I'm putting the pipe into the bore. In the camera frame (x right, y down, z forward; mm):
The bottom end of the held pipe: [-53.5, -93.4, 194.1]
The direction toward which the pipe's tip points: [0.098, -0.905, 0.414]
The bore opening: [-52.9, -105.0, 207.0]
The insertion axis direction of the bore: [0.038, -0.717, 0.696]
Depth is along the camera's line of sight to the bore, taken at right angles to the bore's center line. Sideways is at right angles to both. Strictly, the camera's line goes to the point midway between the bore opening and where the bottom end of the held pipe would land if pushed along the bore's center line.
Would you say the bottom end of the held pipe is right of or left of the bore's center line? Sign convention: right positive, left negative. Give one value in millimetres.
-1
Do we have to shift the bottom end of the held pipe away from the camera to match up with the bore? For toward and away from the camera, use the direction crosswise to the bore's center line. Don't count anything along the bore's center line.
Yes
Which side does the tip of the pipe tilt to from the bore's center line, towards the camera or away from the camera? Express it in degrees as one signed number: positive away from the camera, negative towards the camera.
-18
